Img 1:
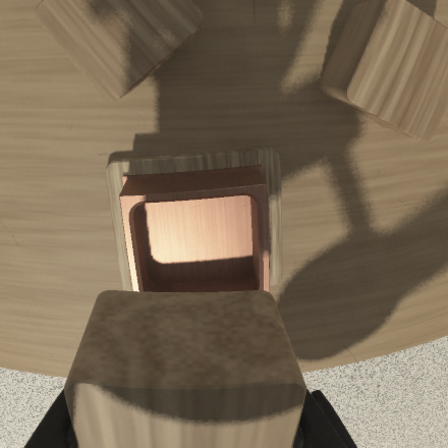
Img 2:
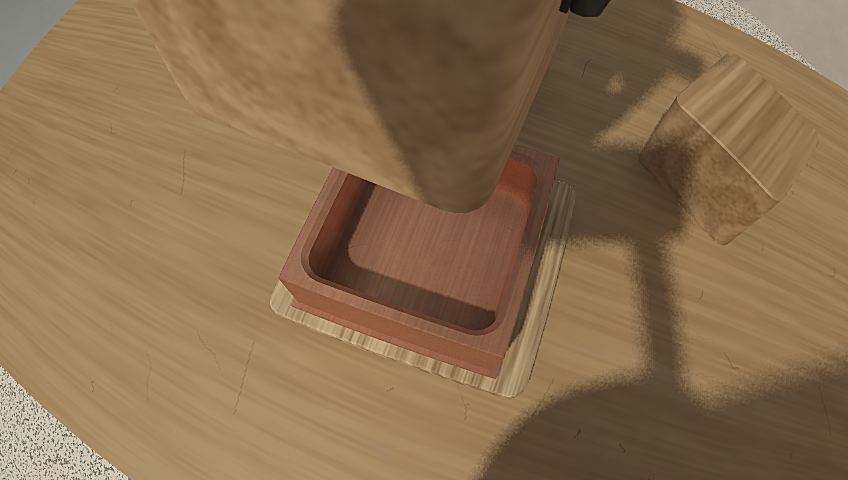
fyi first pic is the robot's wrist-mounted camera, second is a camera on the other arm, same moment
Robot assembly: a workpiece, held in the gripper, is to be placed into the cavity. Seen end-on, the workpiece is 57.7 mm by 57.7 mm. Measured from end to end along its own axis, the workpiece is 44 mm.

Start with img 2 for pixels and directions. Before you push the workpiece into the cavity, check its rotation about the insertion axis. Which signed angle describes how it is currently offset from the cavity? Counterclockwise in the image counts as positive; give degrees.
-5°
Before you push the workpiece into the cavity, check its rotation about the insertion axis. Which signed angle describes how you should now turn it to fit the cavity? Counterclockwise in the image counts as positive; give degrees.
+5°
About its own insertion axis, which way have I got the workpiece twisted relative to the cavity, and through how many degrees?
Clockwise, through 5 degrees.
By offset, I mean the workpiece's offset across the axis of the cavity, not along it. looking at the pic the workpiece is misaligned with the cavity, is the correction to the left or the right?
to the right
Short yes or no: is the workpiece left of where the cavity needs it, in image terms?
Yes
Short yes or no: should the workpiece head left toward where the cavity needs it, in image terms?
No
